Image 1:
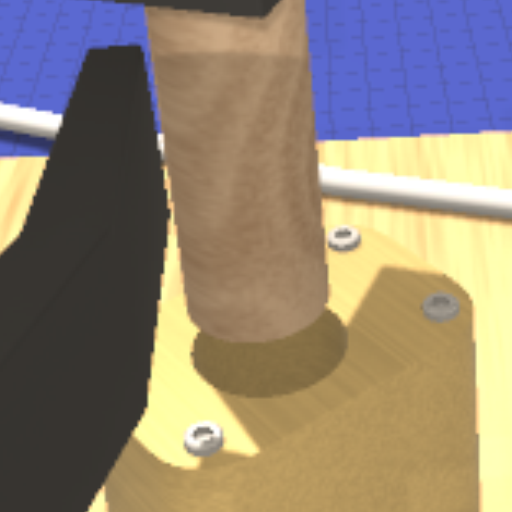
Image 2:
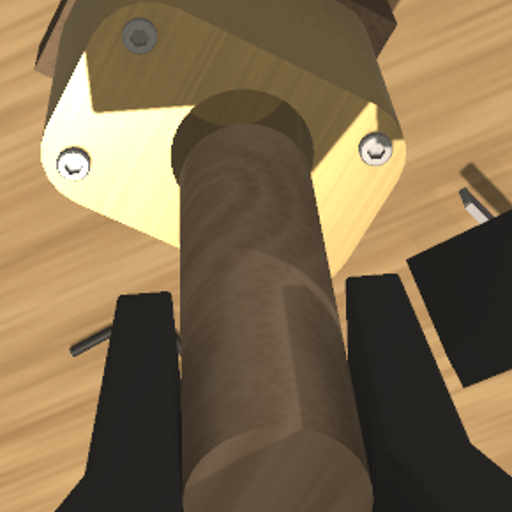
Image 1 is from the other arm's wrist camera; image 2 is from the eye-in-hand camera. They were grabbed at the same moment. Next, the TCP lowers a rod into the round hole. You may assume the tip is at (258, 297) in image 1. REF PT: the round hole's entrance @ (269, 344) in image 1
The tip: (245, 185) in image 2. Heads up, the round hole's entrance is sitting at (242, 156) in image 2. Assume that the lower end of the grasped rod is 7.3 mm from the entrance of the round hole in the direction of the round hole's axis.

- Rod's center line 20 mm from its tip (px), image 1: (242, 161)
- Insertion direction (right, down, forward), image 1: [0.06, 0.89, 0.45]
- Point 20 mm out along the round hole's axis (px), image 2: (249, 222)
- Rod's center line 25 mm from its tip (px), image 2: (254, 276)
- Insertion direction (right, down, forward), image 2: [-0.05, -0.50, 0.86]
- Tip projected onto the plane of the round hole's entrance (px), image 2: (242, 161)
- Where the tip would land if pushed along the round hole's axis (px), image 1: (263, 343)

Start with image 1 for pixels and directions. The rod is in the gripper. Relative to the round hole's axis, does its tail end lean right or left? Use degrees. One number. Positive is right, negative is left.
0

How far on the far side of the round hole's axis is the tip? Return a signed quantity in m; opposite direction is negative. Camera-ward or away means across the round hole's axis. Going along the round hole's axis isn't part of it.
0.0004
